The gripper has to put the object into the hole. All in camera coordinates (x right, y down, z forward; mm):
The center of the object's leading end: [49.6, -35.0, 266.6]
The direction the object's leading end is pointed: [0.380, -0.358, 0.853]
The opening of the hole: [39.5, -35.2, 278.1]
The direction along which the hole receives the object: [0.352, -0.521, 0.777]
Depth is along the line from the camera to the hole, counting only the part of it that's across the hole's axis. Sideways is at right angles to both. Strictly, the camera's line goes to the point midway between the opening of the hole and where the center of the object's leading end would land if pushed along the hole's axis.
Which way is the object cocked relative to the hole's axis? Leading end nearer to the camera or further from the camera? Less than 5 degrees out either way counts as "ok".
further
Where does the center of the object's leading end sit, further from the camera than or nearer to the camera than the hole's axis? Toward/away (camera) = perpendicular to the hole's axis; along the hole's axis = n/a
nearer
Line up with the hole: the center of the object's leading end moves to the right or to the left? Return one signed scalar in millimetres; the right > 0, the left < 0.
-10
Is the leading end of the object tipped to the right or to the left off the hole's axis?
right
